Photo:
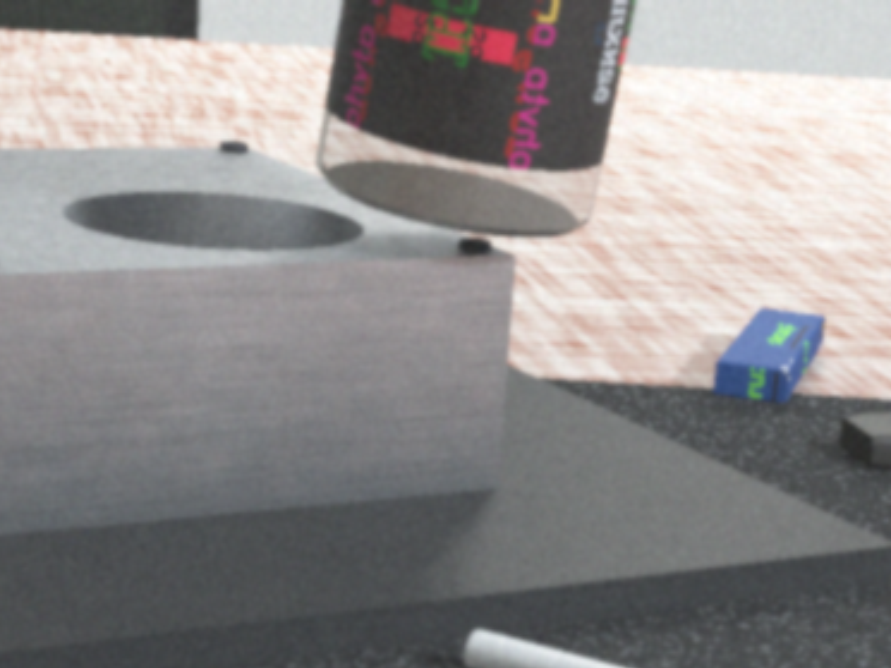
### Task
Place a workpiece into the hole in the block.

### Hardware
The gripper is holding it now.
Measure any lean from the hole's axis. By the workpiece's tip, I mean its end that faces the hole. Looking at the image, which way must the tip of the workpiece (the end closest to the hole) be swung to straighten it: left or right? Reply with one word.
right
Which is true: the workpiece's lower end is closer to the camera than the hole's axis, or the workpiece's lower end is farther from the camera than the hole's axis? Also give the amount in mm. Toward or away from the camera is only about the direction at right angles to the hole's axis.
Hard to tell from this view: probably between 7 mm closer and 3 mm farther. A closer look or another angle would help.
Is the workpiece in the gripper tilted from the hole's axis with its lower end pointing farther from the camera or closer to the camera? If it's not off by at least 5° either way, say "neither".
neither
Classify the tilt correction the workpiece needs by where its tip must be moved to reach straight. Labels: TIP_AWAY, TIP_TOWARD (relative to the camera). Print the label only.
TIP_TOWARD
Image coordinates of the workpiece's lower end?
(452, 198)
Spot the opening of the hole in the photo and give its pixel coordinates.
(214, 219)
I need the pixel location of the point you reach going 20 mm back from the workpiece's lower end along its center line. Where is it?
(472, 90)
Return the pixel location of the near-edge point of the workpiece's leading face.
(455, 231)
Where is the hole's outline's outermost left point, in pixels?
(62, 208)
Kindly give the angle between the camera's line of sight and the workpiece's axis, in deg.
77
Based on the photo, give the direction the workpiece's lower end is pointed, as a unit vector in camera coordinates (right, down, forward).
[-0.21, 0.91, 0.35]
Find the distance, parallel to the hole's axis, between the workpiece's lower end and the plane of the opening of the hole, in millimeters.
8 mm
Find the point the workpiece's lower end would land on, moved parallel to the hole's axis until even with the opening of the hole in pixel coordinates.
(449, 241)
